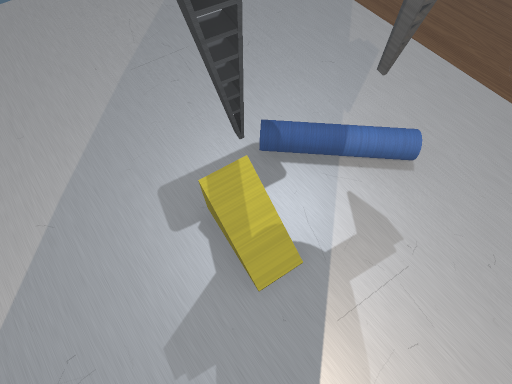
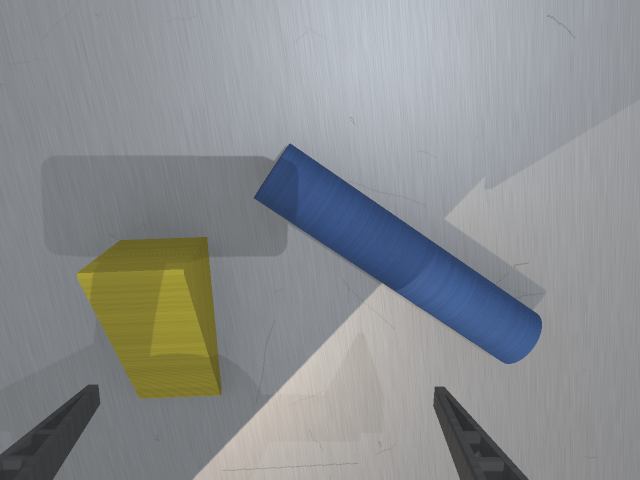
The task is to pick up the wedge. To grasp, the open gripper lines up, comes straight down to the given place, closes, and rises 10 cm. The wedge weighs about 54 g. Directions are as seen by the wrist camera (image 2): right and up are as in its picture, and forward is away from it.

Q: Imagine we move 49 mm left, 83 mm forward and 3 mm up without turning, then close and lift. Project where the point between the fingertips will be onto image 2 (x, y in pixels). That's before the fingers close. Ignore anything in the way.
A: (168, 328)

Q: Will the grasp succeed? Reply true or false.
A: true

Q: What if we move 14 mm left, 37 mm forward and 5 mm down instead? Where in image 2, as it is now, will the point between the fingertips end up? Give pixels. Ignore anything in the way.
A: (236, 377)

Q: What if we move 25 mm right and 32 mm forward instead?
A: (356, 365)

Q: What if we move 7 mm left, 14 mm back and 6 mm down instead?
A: (230, 437)

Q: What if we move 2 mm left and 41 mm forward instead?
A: (273, 359)

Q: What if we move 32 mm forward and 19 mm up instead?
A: (278, 306)

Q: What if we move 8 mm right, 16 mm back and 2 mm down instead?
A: (294, 424)
